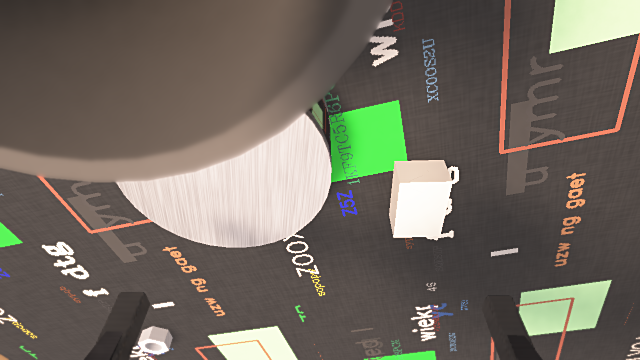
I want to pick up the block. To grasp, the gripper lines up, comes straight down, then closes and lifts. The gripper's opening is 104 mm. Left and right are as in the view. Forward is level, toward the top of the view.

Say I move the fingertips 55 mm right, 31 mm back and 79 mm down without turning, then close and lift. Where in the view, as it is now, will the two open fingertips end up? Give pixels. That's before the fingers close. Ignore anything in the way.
(324, 202) and (524, 204)

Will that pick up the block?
Yes.
